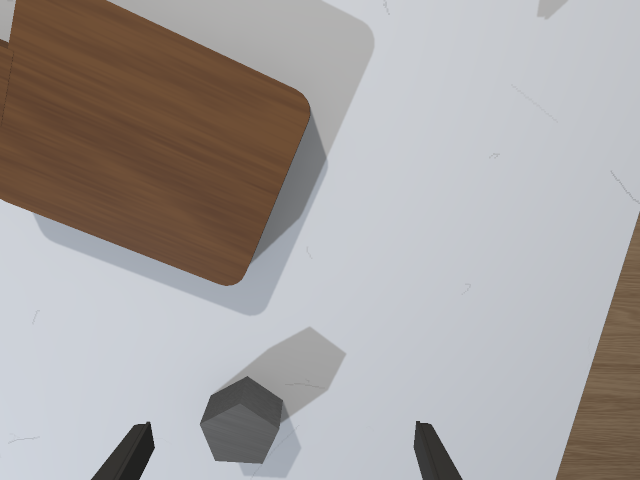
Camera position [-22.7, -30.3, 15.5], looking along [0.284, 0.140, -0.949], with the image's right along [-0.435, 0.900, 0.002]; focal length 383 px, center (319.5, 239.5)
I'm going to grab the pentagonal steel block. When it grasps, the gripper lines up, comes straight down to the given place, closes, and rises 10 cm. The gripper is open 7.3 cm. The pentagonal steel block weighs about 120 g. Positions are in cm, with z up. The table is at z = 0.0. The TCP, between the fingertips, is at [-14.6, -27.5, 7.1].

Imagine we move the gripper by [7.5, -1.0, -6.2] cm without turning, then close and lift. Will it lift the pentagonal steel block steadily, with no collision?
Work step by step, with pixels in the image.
Open fingertips: [138, 434] and [288, 433]
Their height above the table: 0.9 cm
Way in: clear.
The fingers overlap it by 1.0 cm from their tips.
Width at the pads: 2.8 cm
Once gripped, the pads press on it about 20° from head-on.
Weight: about 120 g
Center of mass: [243, 421], 0.8 cm horizontally from the middle of where it's gripped
The pads can hold that.
Answer: Yes

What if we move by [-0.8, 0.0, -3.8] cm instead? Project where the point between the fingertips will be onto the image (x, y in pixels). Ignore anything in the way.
[301, 335]

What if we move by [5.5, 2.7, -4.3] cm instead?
[296, 466]
